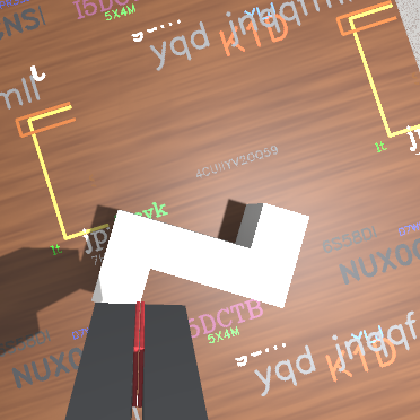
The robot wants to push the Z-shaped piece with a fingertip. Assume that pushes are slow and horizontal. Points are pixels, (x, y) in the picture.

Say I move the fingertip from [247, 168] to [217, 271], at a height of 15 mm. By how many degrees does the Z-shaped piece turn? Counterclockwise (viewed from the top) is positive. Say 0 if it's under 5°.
-36
